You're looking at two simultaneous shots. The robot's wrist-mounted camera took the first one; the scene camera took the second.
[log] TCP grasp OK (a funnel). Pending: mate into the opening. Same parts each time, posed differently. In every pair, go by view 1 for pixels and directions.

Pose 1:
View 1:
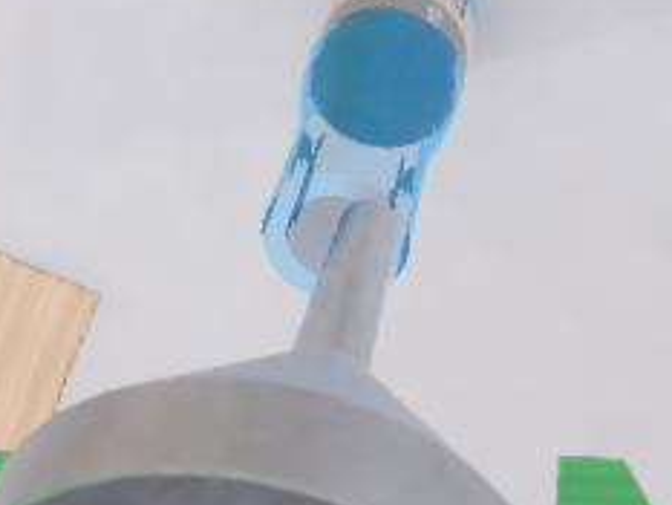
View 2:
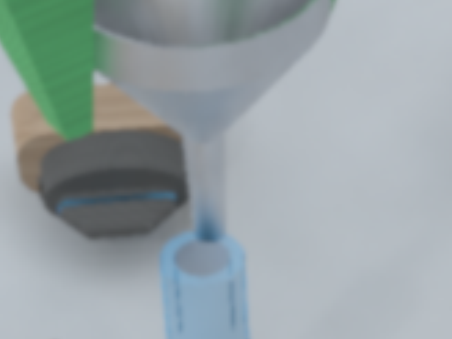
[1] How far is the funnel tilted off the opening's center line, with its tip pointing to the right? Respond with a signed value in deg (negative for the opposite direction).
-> 1.0

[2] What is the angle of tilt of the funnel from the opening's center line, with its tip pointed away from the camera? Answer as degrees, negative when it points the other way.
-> -2.9

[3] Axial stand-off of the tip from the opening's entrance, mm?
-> 2.3 mm

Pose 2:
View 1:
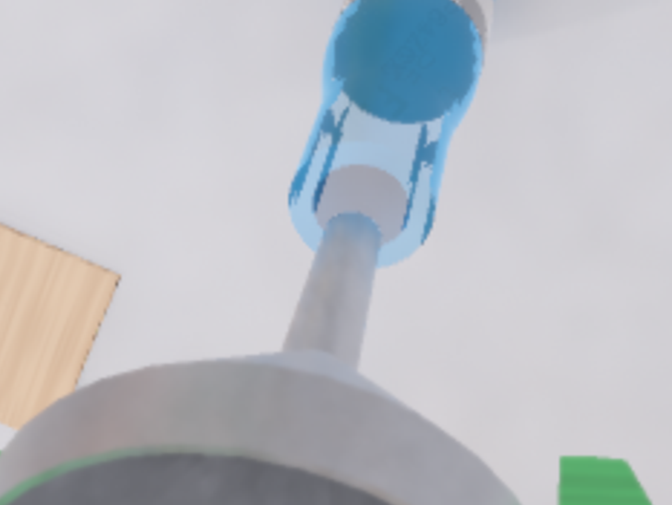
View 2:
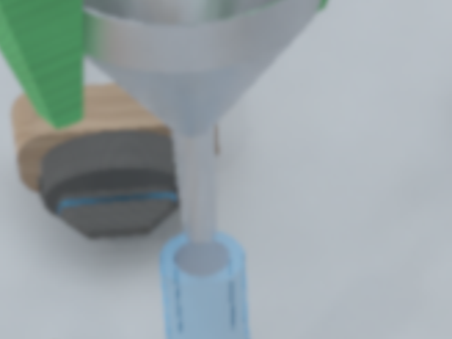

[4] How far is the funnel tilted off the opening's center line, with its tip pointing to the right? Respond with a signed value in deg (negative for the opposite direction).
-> 0.0

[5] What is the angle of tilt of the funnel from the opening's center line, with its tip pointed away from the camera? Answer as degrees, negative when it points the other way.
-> 0.0

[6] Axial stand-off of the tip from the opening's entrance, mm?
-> 7.0 mm
